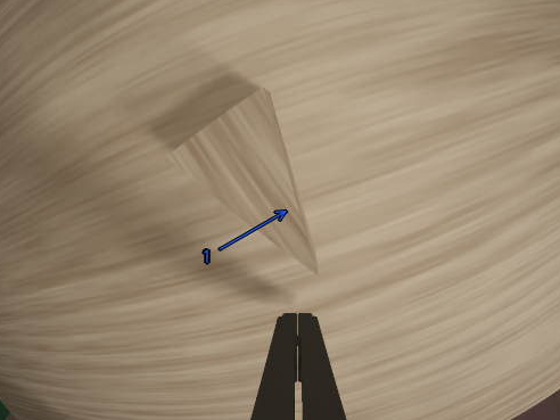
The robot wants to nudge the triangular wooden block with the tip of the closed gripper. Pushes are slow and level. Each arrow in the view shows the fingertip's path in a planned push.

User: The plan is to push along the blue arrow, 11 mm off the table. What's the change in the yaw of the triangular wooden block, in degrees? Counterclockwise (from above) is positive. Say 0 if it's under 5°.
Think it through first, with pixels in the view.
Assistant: The push goes from [219, 249] to [285, 211].
In the view, it goes mostly right.
The center of mass is at [253, 170].
The push's line passes below the center of mass.
Pushing right, below the center of mass, turns it counterclockwise.
Answer: 27
